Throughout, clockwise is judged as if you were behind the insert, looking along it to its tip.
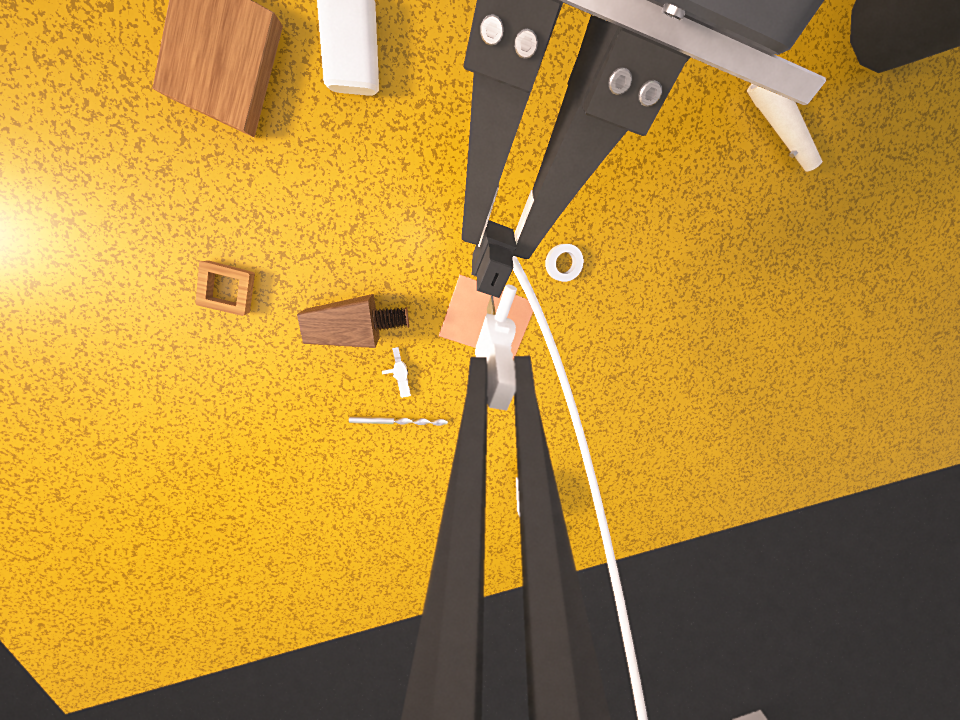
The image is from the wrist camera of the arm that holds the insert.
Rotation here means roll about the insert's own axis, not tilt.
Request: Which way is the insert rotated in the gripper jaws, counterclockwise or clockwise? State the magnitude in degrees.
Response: 18 deg clockwise
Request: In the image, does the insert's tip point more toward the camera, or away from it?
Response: Away
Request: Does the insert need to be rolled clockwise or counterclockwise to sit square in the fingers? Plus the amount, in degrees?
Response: 18 deg counterclockwise
